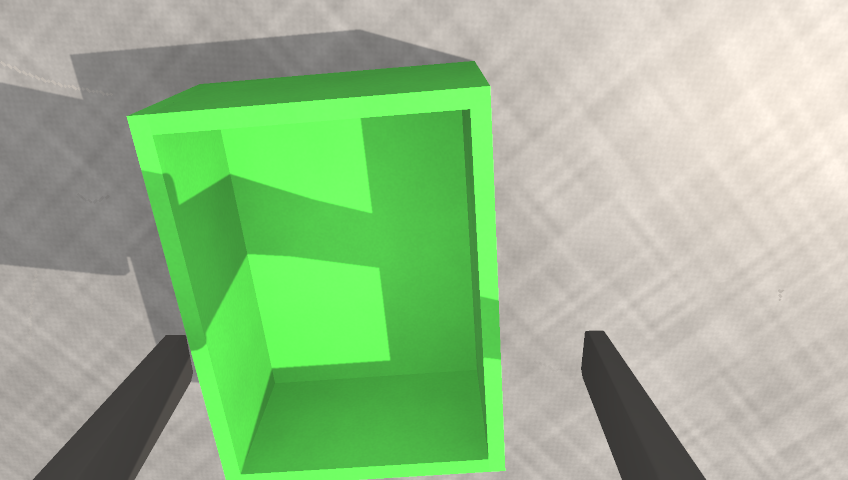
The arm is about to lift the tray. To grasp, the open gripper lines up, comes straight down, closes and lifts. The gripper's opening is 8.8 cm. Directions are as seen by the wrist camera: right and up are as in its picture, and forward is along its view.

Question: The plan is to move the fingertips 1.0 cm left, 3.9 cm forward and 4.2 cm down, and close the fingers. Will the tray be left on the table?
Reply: Yes

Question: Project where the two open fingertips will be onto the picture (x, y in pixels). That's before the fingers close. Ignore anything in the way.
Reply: [206, 473] and [511, 470]
